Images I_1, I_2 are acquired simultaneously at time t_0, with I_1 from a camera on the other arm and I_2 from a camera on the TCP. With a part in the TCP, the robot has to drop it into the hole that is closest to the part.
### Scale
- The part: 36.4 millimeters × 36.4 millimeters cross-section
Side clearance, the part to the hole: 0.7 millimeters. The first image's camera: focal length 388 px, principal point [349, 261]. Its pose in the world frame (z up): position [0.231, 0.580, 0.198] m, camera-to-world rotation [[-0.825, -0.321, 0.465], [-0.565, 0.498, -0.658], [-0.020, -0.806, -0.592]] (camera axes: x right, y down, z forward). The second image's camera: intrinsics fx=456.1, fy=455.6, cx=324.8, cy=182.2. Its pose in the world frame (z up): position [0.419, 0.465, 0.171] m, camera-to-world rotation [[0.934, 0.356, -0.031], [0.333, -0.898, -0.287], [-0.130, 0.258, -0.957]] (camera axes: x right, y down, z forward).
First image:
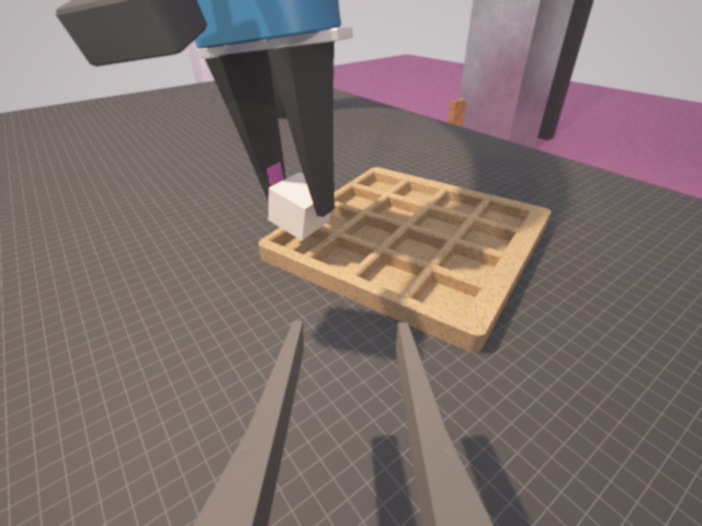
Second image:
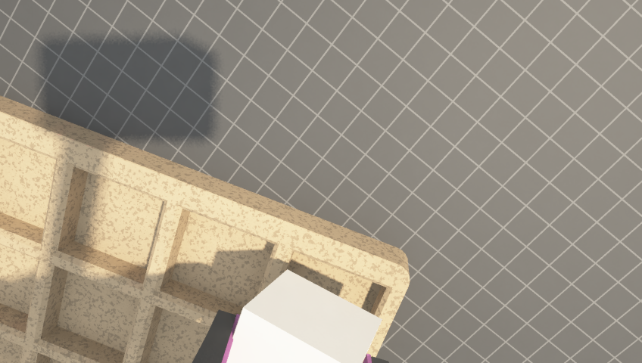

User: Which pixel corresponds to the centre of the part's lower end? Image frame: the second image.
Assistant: [316, 336]

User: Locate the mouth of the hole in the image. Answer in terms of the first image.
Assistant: [300, 236]

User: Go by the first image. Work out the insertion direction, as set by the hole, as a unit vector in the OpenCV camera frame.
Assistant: [0.02, 0.81, 0.59]

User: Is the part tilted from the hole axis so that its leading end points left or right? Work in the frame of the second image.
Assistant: right

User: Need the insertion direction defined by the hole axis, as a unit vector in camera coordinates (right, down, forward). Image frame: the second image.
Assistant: [0.13, -0.26, 0.96]

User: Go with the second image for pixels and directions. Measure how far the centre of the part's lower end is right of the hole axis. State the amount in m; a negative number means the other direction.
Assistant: -0.0001

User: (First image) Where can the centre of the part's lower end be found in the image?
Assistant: [299, 220]

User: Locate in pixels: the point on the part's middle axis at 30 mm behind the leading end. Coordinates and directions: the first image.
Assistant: [302, 191]

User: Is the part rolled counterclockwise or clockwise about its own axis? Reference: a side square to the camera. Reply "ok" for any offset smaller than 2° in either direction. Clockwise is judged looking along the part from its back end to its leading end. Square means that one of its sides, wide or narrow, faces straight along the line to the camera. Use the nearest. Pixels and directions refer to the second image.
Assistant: counterclockwise

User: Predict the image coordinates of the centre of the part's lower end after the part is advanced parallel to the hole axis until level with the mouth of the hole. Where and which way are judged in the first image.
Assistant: [301, 236]

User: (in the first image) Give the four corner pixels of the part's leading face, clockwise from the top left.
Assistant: [268, 220], [297, 202], [329, 221], [301, 240]

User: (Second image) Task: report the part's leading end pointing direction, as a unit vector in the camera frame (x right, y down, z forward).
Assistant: [0.33, -0.17, 0.93]

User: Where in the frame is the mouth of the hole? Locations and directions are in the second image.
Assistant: [322, 312]

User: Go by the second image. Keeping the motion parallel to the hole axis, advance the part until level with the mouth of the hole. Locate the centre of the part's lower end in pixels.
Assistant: [322, 312]

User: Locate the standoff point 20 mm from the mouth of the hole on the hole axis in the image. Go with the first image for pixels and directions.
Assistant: [298, 216]

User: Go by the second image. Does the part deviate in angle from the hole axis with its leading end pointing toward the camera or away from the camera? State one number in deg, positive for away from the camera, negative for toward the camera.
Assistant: 2

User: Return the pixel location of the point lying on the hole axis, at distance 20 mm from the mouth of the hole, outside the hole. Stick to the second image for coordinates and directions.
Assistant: [314, 343]

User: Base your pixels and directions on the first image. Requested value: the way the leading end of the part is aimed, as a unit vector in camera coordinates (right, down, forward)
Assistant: [-0.16, 0.72, 0.68]

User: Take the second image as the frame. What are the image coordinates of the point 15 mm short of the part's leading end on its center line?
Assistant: [299, 358]

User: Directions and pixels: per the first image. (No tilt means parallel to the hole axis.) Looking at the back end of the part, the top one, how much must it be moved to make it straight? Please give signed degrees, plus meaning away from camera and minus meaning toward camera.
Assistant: +9°

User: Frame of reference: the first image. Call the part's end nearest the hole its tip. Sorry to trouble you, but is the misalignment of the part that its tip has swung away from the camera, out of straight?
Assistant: Yes
